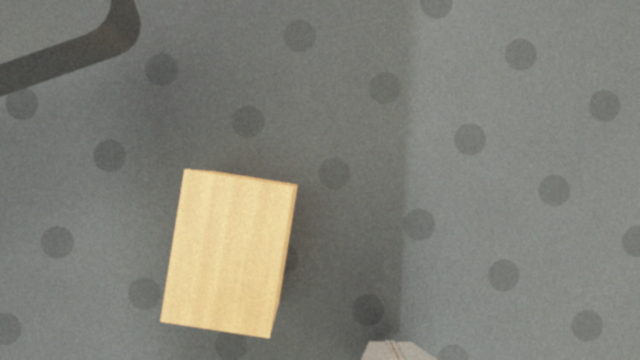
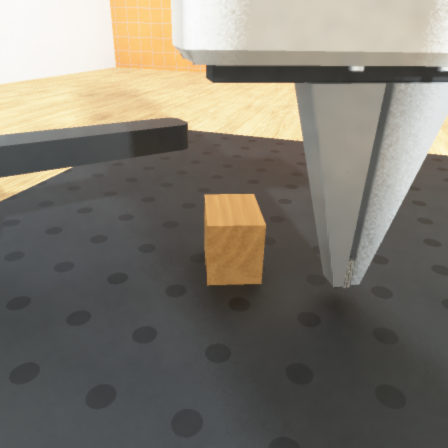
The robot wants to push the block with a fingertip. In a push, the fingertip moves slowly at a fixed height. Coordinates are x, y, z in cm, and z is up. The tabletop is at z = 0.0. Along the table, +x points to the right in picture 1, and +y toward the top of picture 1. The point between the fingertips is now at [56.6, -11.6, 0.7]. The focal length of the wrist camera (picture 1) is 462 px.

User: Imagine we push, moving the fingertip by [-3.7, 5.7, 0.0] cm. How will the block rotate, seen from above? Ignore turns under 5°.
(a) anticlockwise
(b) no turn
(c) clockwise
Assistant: a

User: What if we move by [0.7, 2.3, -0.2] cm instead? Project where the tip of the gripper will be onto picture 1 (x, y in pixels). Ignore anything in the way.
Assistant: [409, 280]
